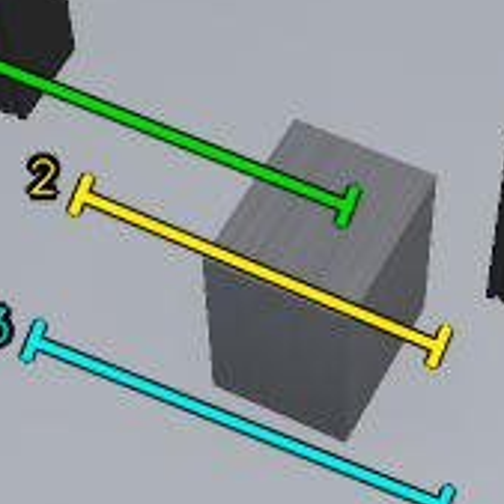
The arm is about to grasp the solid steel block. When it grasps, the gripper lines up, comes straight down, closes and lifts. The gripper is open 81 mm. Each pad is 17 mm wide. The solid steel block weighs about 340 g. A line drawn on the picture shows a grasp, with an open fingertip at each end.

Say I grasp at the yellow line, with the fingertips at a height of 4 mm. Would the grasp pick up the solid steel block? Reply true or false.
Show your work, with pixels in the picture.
Open fingertips: [80, 194] and [438, 347]
Way in: clear.
The fingers overlap it by 38 mm from their tips.
Width at the pads: 28 mm
Once gripped, the pads press on it head-on.
Weight: about 340 g
Center of mass: [320, 284], 7 mm horizontally from the middle of where it's gripped
The pads can hold that.
Answer: true
